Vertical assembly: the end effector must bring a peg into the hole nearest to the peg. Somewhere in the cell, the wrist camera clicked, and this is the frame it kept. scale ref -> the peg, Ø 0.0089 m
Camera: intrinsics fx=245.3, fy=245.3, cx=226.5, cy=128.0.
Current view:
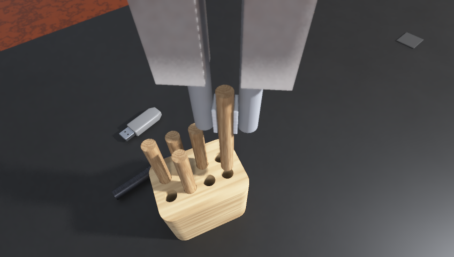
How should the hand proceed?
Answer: It's lined up and straight, so push it straight in.
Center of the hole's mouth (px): (227, 173)
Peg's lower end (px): (227, 165)
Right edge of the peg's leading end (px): (233, 165)
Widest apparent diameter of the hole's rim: 13 px
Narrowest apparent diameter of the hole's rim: 11 px
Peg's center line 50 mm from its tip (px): (225, 121)
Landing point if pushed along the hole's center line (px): (227, 172)
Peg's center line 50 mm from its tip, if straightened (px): (225, 121)
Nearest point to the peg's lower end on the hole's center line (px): (227, 165)
